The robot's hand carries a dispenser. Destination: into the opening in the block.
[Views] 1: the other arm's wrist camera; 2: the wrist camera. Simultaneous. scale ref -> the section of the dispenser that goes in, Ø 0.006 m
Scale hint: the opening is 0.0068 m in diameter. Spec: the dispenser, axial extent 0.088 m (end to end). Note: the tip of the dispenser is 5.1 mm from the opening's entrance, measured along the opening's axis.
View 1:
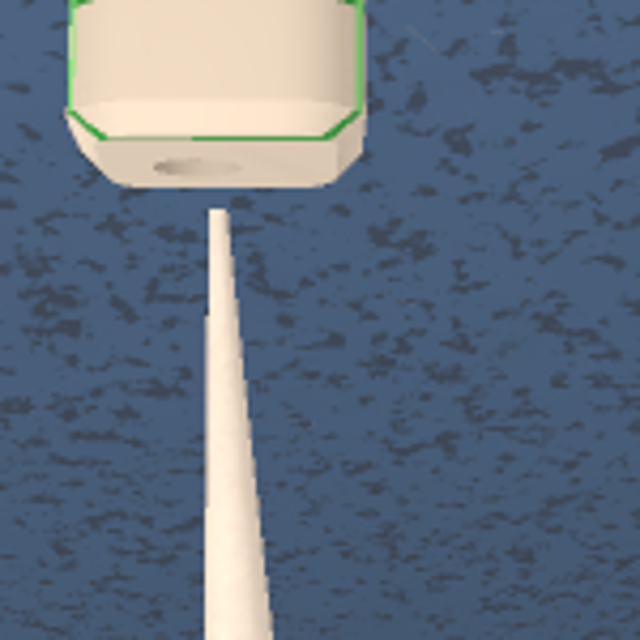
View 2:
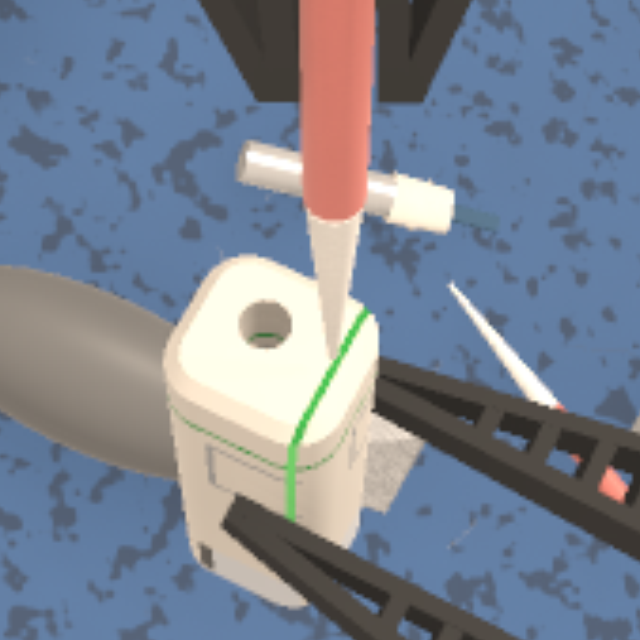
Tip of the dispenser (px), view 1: [218, 209]
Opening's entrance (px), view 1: [197, 168]
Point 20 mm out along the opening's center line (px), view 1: [196, 430]
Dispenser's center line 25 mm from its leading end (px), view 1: [234, 564]
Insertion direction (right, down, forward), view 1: [-0.02, -0.97, 0.24]
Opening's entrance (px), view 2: [265, 324]
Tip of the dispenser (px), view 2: [333, 355]
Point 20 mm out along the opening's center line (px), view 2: [264, 250]
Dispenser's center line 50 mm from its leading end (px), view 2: [334, 160]
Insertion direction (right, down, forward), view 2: [-0.09, 0.42, 0.90]
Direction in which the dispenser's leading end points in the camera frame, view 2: [-0.07, 0.38, 0.92]
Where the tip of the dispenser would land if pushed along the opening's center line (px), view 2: [331, 372]
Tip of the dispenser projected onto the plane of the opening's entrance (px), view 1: [218, 138]
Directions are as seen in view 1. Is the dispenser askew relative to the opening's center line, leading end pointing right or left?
Left
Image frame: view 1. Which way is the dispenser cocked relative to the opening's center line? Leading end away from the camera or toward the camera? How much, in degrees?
0 degrees
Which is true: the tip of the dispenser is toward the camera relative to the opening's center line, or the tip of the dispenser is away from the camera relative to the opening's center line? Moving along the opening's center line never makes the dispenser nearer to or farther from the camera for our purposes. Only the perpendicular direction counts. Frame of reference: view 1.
Toward
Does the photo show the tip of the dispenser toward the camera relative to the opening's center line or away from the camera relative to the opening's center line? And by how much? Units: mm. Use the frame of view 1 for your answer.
Toward, 10.4 mm
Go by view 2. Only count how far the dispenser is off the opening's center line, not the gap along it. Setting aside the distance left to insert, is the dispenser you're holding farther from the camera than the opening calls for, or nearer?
Nearer
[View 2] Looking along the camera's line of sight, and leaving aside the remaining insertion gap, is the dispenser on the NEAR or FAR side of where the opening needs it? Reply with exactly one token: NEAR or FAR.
NEAR
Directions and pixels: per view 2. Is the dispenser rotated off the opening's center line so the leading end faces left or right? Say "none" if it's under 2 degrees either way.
none
